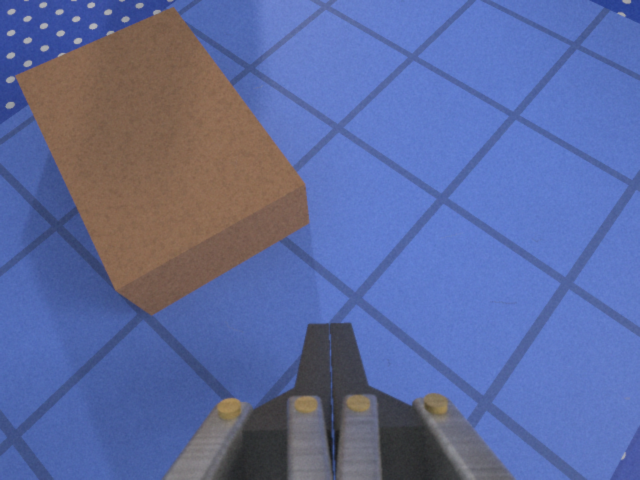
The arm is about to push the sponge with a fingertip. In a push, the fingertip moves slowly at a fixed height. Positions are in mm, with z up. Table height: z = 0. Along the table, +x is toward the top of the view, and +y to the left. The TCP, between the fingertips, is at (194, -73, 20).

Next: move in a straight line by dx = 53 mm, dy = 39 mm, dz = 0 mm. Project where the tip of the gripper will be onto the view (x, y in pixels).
(216, 203)

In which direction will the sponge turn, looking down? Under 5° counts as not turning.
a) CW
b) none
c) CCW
b

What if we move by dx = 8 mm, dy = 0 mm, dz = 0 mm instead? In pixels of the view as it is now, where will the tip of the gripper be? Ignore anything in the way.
(330, 333)
